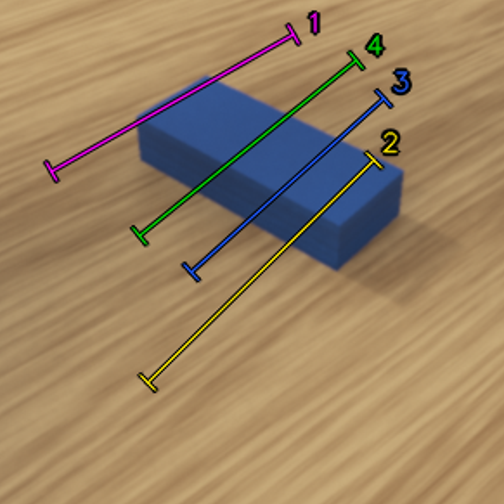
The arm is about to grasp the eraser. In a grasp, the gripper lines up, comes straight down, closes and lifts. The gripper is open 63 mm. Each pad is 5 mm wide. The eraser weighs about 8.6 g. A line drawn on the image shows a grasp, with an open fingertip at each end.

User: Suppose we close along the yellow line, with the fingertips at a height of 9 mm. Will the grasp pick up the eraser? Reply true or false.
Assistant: false
